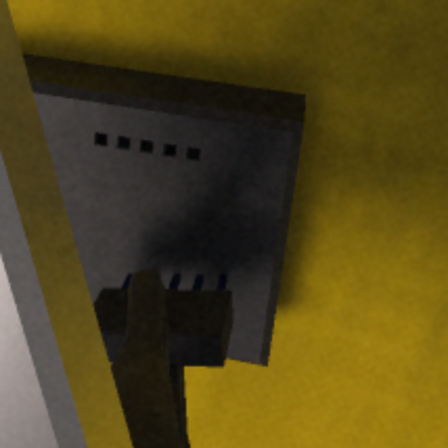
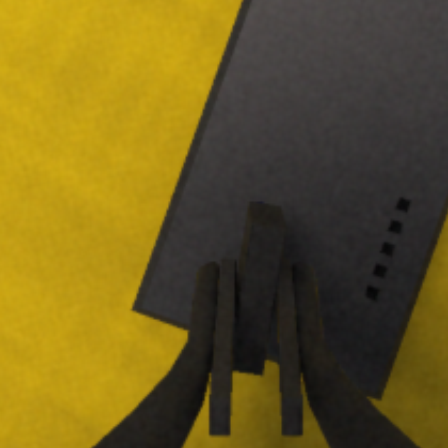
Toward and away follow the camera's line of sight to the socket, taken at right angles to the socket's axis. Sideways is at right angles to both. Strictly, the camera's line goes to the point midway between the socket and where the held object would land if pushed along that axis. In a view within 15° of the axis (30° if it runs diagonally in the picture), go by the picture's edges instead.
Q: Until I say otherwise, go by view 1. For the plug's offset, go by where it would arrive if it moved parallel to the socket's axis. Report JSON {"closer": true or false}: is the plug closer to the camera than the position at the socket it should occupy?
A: {"closer": false}

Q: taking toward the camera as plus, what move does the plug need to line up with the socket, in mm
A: +16.5 mm

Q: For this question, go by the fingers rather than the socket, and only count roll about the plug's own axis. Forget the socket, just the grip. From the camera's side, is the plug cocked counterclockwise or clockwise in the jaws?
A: clockwise

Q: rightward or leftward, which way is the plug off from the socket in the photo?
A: rightward

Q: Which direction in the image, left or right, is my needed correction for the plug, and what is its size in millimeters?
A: Left, 12.0 mm

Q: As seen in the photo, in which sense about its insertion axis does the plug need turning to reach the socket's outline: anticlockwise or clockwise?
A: clockwise
